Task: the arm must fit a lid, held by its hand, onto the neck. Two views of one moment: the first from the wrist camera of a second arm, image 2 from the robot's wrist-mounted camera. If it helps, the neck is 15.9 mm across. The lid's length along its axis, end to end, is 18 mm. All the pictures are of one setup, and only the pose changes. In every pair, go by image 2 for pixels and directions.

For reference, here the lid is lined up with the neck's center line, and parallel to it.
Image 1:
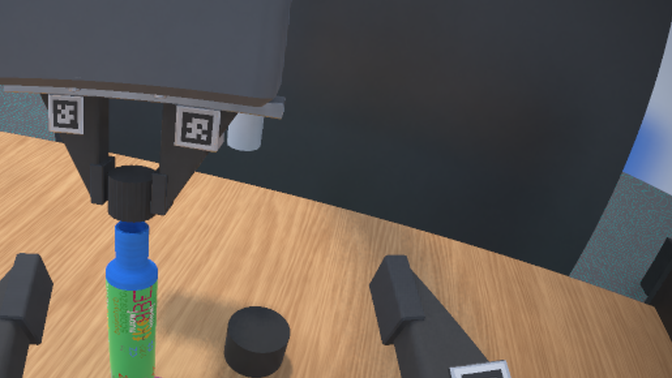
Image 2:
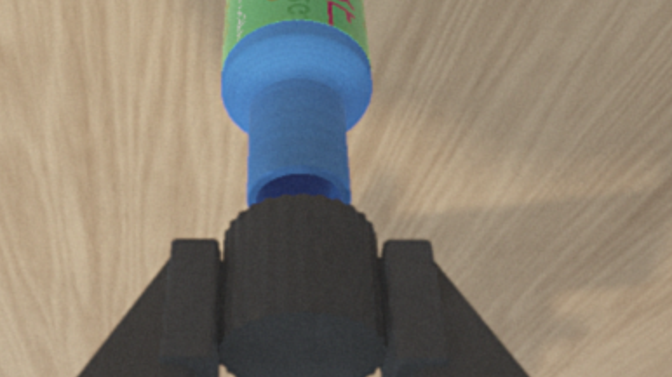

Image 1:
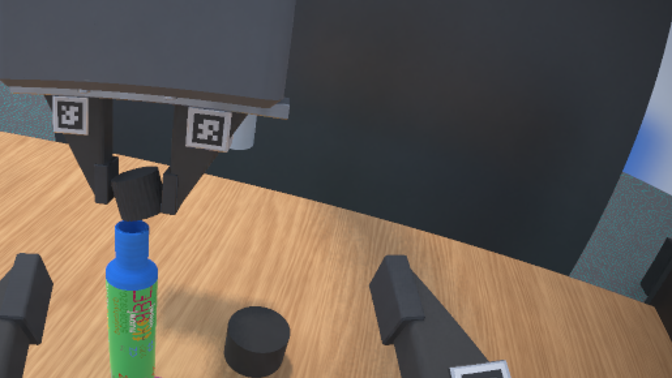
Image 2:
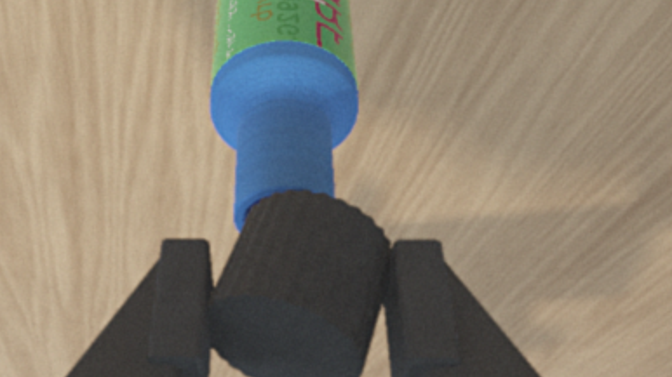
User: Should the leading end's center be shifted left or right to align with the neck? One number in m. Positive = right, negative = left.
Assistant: -0.0049
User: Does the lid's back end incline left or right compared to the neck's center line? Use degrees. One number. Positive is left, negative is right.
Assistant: 18
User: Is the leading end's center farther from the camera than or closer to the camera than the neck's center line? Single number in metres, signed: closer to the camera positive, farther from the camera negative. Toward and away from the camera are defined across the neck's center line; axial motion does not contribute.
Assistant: 0.0030
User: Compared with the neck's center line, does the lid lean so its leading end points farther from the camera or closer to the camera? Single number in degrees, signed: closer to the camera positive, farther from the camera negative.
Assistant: -4
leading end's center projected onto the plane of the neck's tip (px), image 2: (317, 207)
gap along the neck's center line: 0.0069 m
